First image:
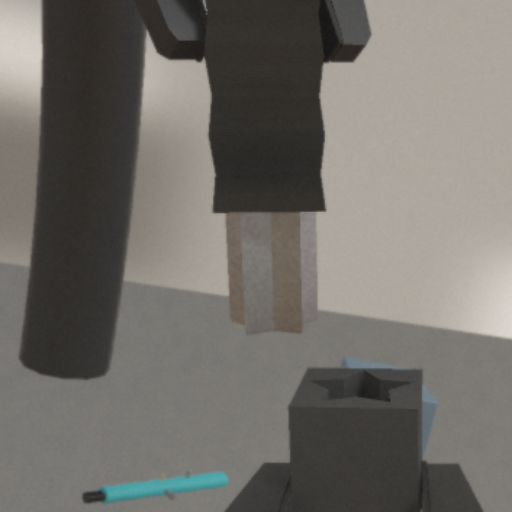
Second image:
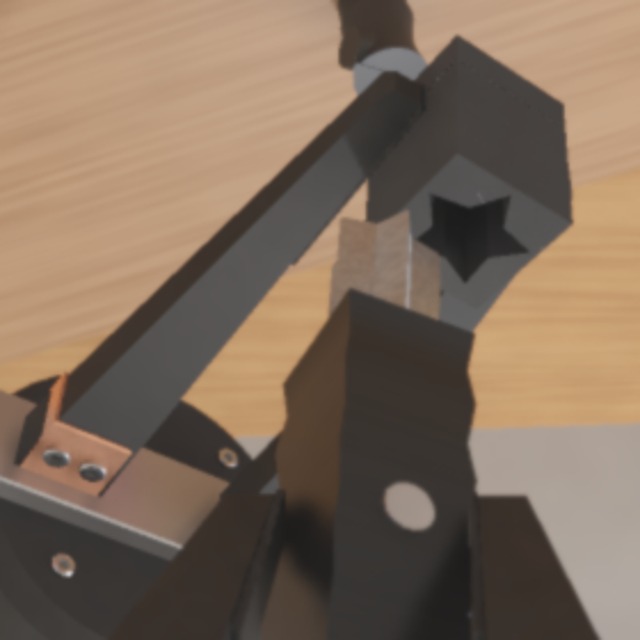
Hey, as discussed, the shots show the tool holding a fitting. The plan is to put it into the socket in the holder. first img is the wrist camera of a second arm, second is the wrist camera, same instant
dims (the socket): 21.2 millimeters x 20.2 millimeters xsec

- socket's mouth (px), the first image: (359, 386)
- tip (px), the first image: (274, 324)
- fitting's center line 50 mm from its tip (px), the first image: (265, 48)
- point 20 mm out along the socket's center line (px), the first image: (358, 286)
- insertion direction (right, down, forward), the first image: [0.00, 0.96, 0.29]
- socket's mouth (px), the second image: (467, 235)
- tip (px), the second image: (382, 245)
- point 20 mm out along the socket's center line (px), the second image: (468, 323)
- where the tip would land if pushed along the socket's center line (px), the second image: (385, 191)
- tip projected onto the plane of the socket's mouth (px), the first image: (276, 386)
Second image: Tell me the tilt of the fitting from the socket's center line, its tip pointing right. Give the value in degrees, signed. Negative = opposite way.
0
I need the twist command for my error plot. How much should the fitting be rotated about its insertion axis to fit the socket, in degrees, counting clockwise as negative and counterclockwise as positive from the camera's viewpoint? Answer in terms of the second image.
-10°
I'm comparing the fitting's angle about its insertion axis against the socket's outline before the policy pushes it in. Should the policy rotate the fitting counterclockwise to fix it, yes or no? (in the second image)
No.
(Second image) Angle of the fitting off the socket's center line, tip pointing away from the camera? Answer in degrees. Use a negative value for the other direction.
-1
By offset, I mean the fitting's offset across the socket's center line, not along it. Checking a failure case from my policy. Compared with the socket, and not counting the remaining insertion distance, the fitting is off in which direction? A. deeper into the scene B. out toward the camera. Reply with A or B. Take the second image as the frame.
B
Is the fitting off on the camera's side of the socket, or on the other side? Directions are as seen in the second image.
the camera's side
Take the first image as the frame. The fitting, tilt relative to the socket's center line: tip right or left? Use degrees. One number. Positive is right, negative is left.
0
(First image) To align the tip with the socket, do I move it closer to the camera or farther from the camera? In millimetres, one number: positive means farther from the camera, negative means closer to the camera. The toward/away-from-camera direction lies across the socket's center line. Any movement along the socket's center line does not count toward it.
-1.6
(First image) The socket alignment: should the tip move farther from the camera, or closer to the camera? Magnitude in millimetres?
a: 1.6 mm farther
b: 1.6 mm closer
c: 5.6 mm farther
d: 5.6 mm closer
b
